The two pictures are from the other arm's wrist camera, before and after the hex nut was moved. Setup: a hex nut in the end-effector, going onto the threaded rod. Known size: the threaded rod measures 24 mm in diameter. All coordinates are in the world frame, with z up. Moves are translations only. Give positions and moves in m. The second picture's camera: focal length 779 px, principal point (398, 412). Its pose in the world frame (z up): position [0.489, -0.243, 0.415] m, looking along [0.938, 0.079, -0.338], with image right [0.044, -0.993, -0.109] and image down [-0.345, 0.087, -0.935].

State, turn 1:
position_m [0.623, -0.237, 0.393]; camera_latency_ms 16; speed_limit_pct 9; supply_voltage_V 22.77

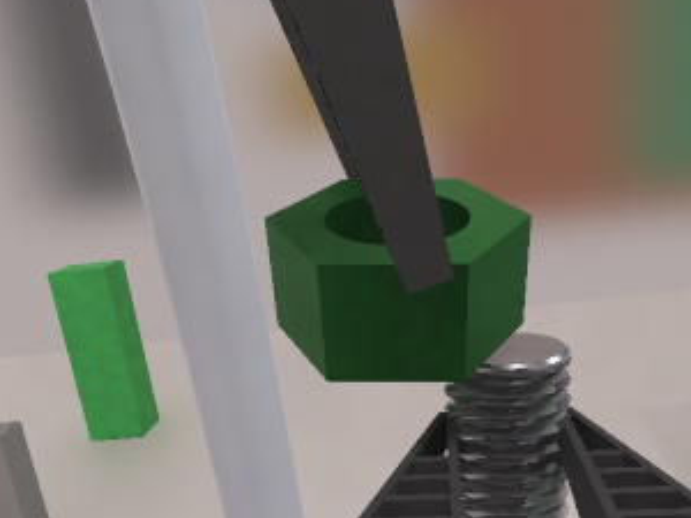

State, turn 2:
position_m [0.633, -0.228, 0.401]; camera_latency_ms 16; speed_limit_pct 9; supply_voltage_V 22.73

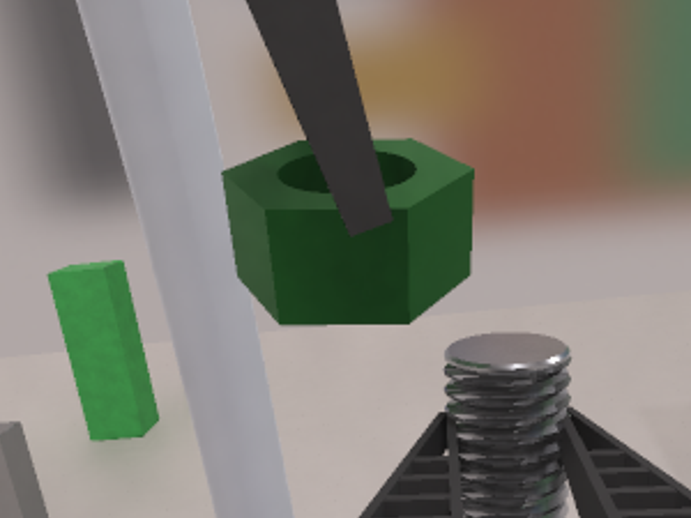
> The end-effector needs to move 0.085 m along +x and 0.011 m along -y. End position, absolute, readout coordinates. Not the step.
[0.718, -0.239, 0.401]
